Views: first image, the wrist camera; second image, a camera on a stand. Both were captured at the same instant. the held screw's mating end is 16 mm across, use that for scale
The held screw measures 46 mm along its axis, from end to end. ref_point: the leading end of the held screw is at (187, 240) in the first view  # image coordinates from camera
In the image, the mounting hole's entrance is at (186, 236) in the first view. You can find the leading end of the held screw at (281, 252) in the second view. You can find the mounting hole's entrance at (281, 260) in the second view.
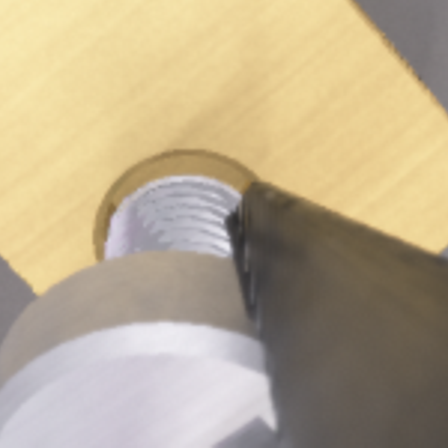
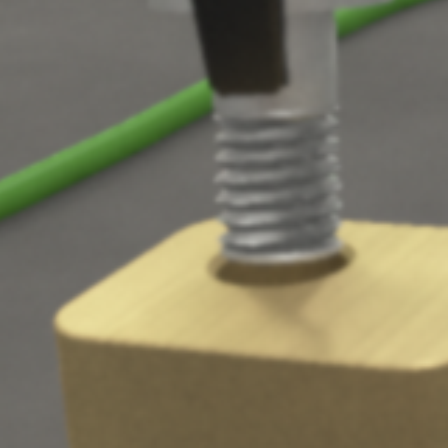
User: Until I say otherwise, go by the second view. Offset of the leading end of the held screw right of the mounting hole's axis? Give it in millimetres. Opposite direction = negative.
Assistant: 0
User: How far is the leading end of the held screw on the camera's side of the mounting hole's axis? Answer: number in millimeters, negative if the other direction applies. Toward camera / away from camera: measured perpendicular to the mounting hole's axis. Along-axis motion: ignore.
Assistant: 0
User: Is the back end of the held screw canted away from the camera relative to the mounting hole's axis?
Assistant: yes
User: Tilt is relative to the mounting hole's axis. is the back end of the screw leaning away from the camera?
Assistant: yes
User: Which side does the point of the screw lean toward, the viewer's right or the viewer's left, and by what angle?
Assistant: The viewer's left, 3°
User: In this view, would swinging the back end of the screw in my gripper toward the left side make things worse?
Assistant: No
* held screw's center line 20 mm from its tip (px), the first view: (179, 338)
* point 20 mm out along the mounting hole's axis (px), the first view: (200, 315)
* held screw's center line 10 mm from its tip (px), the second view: (278, 174)
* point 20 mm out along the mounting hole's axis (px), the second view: (267, 109)
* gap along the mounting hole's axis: 1 mm
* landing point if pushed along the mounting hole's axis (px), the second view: (281, 260)
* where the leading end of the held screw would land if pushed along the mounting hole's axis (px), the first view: (186, 236)
